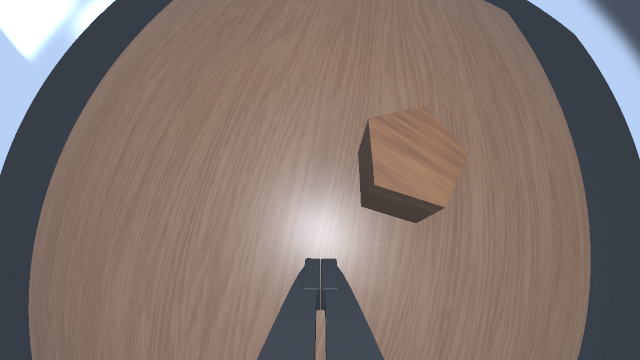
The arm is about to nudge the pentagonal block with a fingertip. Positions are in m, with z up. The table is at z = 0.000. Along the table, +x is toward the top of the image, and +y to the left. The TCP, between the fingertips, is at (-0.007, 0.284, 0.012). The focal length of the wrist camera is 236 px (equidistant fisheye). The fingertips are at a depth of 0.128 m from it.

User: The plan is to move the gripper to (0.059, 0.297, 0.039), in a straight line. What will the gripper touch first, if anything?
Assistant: Nothing

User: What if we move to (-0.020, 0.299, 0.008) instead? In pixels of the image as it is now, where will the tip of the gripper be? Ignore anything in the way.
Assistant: (294, 290)

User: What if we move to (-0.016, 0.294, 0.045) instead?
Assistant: (298, 289)

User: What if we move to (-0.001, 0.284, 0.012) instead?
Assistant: (320, 259)
